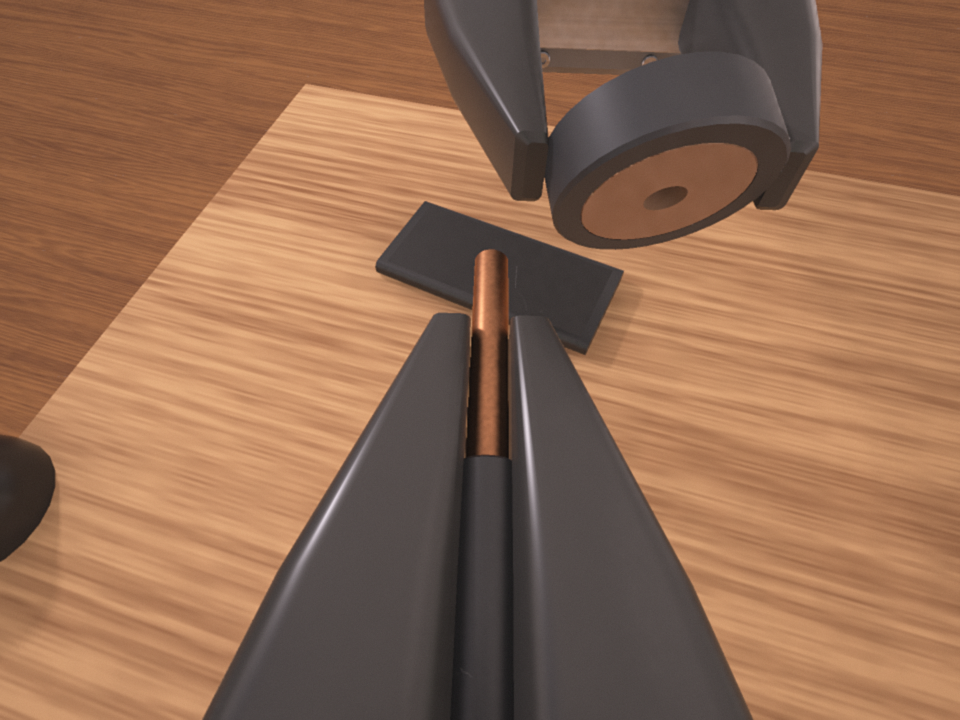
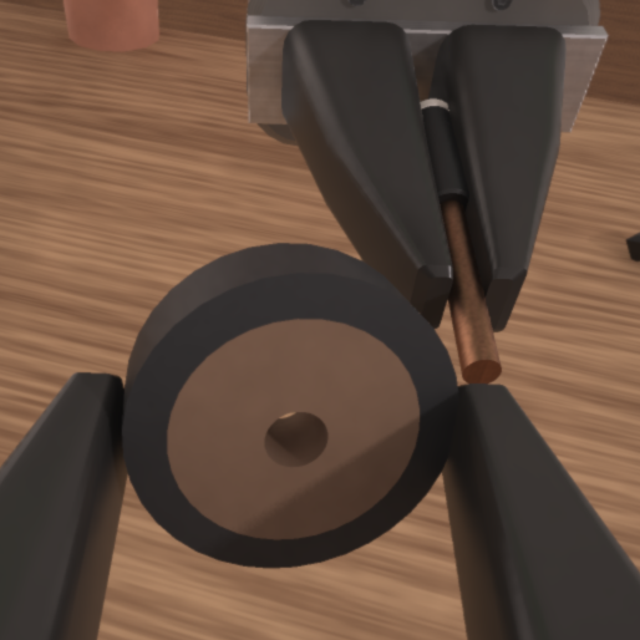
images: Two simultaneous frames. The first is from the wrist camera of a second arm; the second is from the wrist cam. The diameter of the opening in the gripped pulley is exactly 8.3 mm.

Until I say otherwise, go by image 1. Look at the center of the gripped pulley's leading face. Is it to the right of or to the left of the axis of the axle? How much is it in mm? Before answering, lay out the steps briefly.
Leading end at [665, 198], axle at [491, 262]
Gap along the axis ≈ 11.7 mm
Pushed straight on, it lands at [676, 239]
Its miss has a component of 186.8 px to the right
Scale that way ≈ 5.57 px/mm
Offset = 186.8 / 5.57 = 33.5 mm
So: 33.5 mm right

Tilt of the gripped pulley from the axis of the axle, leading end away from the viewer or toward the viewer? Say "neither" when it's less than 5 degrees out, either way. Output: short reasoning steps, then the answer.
Leading end at [665, 198]
10 mm back along its center line: [653, 153]
If it were straight, that would be at [656, 168]
The difference has a component of 17.7 px toward the viewer
At about 4.38 px/mm, that's 17.7 / 4.38 = 4.0 mm
Its tail end leans asin(4.0 / 10) = 24° that way, so its leading end points away from the viewer
So: Away

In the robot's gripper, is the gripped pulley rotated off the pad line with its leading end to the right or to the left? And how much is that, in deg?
10 degrees right
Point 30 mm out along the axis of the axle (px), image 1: [493, 169]
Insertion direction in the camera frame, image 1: [-0.03, 0.80, -0.60]
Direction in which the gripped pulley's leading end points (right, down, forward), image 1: [0.14, 0.96, -0.25]
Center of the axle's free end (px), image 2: [481, 372]
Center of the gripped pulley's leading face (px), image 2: [279, 393]
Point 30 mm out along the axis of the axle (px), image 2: [516, 536]
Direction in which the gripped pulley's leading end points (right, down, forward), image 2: [-0.16, -0.53, 0.83]
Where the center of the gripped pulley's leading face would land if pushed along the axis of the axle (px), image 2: [281, 335]

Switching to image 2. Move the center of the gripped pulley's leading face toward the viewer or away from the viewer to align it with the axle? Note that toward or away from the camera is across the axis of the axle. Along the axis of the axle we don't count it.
Away
